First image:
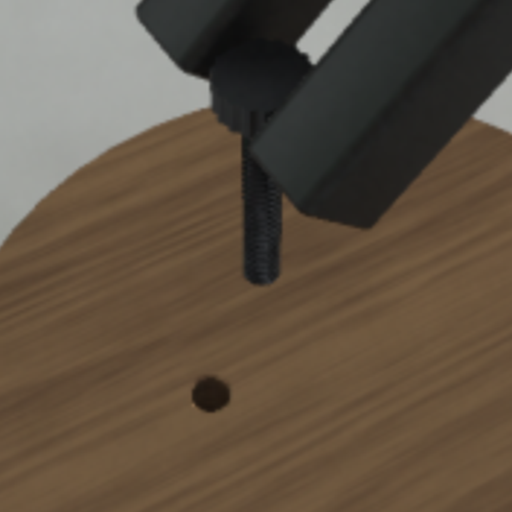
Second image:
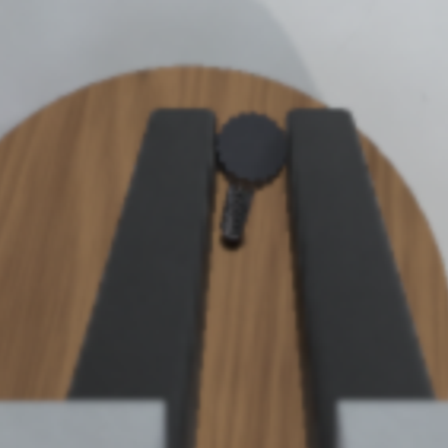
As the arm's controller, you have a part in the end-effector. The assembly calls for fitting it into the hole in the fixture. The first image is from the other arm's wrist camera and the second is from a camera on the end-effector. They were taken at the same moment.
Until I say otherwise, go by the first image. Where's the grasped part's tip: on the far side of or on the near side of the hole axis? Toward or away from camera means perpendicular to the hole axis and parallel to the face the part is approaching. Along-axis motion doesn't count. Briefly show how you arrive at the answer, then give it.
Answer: The first image: tip at (261, 272), hole at (210, 393)
The second image: tip at (232, 225), hole at (232, 237)
Let g be the gap along the axis, d the offset away from the first image's camera, and s the offset to the right in the first image
s ≈ 5.4 mm
In the first image it looks 12.0 mm out along the axis: 0.46 g + 0.88 d - 0.03 s = 12.0
In the second image it looks 1.6 mm out along the axis: 0.42 g - 0.53 d - 0.74 s = 1.6
Solving: g = 18.5 mm, d = 4.1 mm
So: far side
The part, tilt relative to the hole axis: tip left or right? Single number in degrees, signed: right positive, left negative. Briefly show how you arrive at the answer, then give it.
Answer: Tip at (261, 272)
20 mm back along its center line: (263, 132)
If it were straight, that would be at (264, 153)
The difference has a component of 0.5 px left
At about 10.97 px/mm, that's 0.5 / 10.97 = 0.0 mm
Its rear end leans asin(0.0 / 20) = 0° that way
So: 0
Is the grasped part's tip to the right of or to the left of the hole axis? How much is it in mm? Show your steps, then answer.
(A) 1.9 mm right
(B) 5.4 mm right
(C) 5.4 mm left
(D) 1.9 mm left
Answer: Tip at (261, 272), hole at (210, 393)
Gap along the axis ≈ 18.5 mm
Pushed straight in, it lands at (259, 361)
Its miss has a component of 49.1 px right
Scale that way ≈ 9.02 px/mm
Offset = 49.1 / 9.02 = 5.4 mm
So: B
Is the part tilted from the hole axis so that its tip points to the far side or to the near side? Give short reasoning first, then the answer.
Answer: Tip at (261, 272)
20 mm back along its center line: (263, 132)
If it were straight, that would be at (264, 153)
The difference has a component of 22.9 px to the far side
At about 8.82 px/mm, that's 22.9 / 8.82 = 2.6 mm
Its rear end leans asin(2.6 / 20) = 7° that way, so its tip points to the near side
So: near side
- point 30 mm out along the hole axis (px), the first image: (205, 243)
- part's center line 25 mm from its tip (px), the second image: (250, 152)
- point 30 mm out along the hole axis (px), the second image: (229, 144)
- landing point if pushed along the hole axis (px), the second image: (233, 279)
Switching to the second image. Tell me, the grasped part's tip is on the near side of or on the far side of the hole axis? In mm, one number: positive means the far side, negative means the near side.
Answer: -6.8
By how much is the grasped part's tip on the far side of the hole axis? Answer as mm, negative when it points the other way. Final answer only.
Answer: -6.8
